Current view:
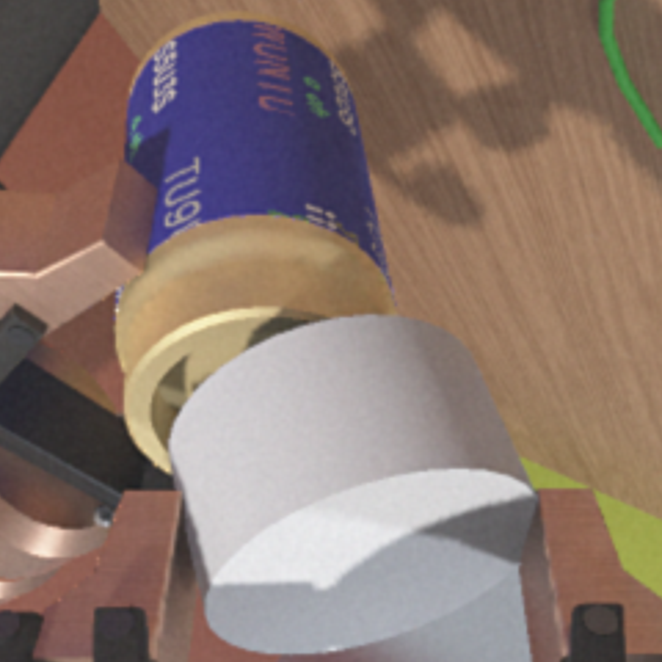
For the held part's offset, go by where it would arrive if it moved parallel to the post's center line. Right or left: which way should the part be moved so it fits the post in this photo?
left

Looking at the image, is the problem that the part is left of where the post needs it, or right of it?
It's right of it.

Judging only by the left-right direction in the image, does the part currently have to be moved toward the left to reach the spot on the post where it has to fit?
Yes

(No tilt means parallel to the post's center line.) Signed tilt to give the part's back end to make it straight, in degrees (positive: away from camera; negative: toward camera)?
-5.5°

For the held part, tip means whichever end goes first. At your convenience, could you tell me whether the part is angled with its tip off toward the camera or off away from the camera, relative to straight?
Toward

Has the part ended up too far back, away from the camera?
No

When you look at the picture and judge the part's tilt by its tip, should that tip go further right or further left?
The tip should go further right.
